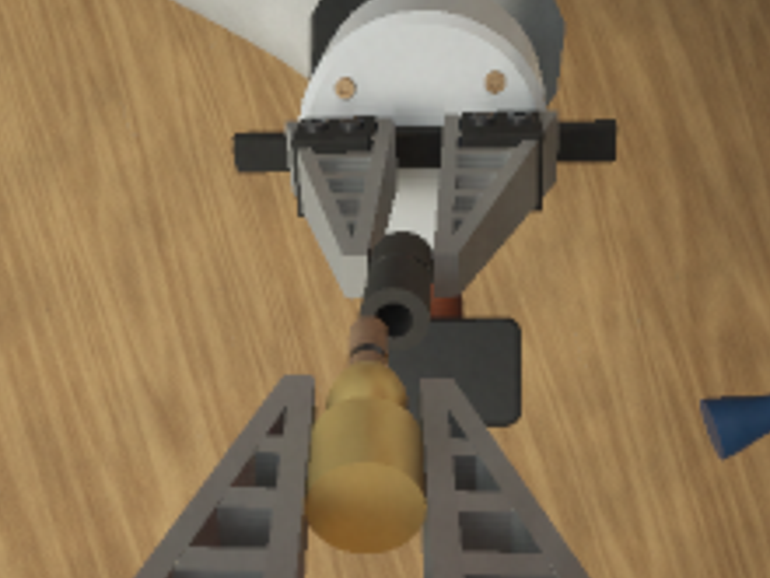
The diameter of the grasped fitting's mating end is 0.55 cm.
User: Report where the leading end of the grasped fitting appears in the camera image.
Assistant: (368,331)
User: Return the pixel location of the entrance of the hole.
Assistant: (393,320)
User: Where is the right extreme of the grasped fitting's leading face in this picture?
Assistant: (387,334)
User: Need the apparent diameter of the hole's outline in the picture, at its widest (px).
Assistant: 39 px
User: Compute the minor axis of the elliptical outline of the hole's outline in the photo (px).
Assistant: 34 px
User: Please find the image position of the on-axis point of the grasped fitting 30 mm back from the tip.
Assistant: (366,463)
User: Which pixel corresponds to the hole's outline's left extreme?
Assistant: (374,316)
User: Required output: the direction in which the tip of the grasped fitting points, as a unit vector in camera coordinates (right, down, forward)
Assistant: [0.02, -0.54, 0.84]
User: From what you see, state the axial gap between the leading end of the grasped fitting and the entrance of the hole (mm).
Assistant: 15.7 mm
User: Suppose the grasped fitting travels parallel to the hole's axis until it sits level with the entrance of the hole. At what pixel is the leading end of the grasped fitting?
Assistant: (377,284)
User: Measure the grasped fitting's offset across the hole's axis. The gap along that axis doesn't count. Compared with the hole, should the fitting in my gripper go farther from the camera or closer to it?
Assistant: It should go farther from the camera.
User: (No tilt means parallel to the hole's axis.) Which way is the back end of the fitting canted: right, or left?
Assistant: It's canted right.
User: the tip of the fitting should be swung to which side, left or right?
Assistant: right
